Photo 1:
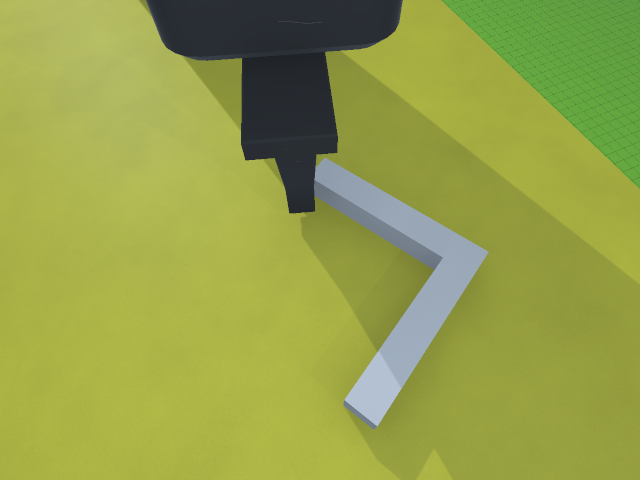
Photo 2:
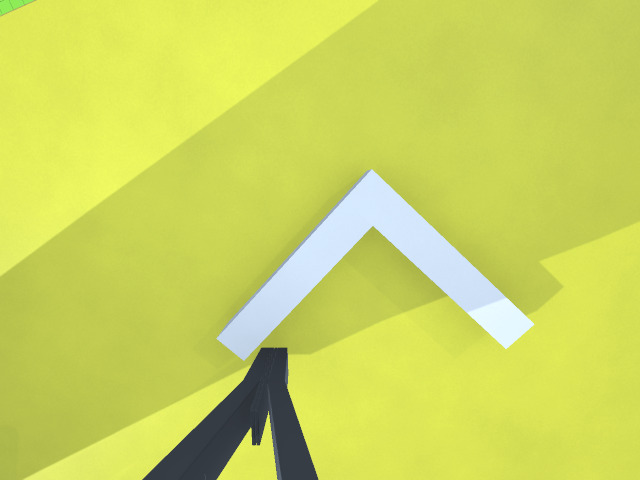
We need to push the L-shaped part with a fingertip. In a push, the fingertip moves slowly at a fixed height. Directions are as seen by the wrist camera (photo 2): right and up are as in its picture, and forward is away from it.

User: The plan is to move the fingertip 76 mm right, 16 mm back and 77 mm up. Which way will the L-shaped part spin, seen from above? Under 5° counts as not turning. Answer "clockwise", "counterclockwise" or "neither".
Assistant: neither

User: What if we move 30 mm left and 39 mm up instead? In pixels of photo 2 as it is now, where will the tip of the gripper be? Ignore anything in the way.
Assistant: [205, 272]
